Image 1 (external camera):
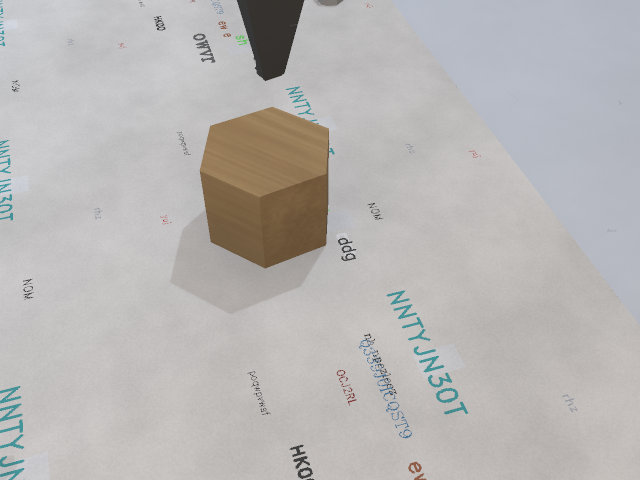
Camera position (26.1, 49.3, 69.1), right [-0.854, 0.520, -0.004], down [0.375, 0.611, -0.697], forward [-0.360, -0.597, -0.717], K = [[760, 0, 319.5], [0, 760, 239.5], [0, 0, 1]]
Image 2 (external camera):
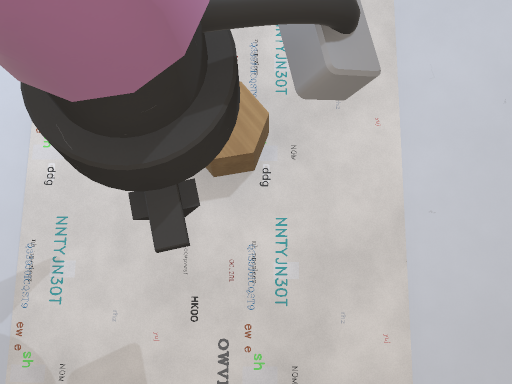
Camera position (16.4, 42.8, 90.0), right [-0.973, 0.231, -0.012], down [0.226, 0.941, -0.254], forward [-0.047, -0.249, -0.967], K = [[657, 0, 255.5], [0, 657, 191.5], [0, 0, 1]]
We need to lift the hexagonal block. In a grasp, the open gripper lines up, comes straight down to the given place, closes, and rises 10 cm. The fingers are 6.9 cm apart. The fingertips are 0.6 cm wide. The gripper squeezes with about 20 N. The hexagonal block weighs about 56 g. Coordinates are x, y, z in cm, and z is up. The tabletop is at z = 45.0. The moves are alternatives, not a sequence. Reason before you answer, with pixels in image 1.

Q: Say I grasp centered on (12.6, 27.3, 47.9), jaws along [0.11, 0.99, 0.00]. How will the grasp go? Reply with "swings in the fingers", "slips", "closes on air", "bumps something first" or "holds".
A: Open fingertips: (294, 112) and (361, 204)
Their height above the table: 2.9 cm
Way in: clear.
The fingers overlap it by 1.3 cm from their tips.
They meet a corner or a slope.
That's too steep for friction to hold.
Answer: slips

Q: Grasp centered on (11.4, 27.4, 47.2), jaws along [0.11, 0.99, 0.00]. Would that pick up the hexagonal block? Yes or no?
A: Open fingertips: (317, 117) and (386, 208)
Their height above the table: 2.2 cm
Way in: clear.
Between the pads: nothing. They close 0.7 cm to the side of it.
Answer: No

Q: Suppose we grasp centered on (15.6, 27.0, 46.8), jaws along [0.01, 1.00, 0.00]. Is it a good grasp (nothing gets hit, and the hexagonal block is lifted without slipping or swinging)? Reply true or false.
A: Open fingertips: (227, 150) and (301, 243)
Their height above the table: 1.8 cm
Way in: clear.
The fingers overlap it by 2.3 cm from their tips.
Width at the pads: 5.0 cm
Once gripped, the pads press on it head-on.
Weight: about 56 g
Center of mass: (268, 186), 0.4 cm horizontally from the middle of where it's gripped
The pads can hold that.
Answer: true
